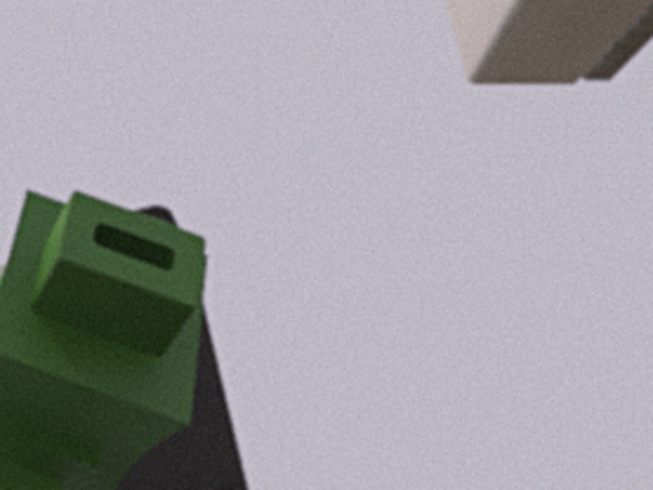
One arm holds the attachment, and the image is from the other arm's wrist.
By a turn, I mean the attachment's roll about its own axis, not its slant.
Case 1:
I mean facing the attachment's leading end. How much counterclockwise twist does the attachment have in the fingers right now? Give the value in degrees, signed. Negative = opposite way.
-18.9

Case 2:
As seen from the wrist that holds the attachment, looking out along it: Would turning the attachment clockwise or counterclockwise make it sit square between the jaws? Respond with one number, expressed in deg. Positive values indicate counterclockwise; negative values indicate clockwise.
-18.9

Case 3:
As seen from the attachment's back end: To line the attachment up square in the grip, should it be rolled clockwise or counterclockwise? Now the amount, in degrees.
Clockwise, 18.9 degrees
